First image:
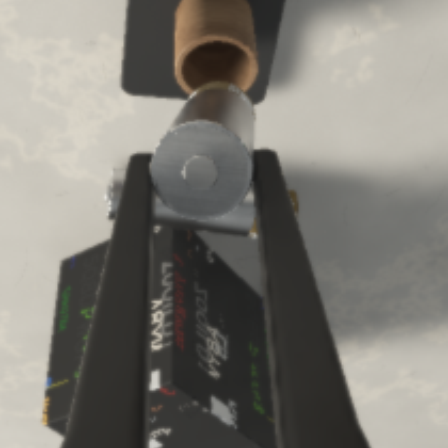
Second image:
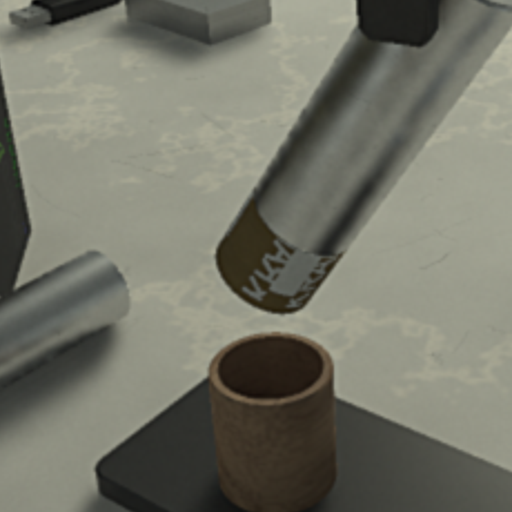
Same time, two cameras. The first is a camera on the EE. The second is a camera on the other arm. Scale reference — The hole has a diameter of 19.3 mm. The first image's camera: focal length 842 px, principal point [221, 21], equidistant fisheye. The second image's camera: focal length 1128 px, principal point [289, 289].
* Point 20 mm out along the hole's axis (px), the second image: [264, 272]
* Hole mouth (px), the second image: [270, 366]
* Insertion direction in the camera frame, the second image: [0.05, 0.84, 0.54]
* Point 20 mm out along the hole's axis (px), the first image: [219, 117]
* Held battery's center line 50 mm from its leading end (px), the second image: [415, 50]
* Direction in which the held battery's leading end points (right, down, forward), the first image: [0.05, -0.04, 1.00]
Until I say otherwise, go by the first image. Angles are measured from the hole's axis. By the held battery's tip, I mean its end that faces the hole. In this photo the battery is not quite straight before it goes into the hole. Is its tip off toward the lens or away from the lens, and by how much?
Away from the lens, 32°
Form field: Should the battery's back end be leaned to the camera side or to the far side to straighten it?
The back end should be leaned 32° to the far side.
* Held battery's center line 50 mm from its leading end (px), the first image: [206, 155]
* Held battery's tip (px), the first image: [219, 117]
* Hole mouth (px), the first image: [216, 69]
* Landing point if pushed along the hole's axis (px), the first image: [216, 70]
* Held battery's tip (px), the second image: [263, 274]
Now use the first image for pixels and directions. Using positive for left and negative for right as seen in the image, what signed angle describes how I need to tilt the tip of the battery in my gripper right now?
3°
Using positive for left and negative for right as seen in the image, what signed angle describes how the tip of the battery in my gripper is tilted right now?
-3°
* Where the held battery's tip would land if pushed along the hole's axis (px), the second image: [269, 366]
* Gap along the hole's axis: 20 mm
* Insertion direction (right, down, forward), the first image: [-0.04, -0.55, 0.83]
